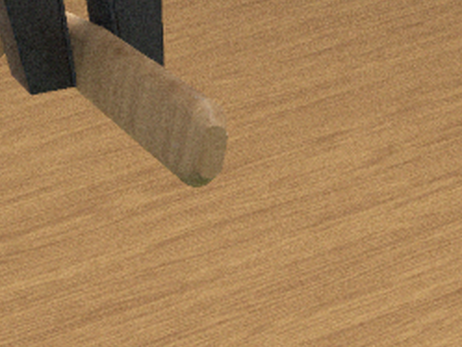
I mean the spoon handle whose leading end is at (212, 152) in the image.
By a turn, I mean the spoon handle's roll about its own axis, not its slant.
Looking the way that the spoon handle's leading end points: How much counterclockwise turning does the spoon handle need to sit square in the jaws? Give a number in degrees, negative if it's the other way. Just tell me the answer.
-18
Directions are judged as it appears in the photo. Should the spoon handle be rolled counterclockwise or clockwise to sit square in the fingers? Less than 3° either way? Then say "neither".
Counterclockwise
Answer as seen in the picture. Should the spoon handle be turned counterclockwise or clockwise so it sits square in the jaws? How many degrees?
Counterclockwise, 18°
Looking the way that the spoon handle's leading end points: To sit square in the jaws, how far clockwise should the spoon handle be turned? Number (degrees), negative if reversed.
18
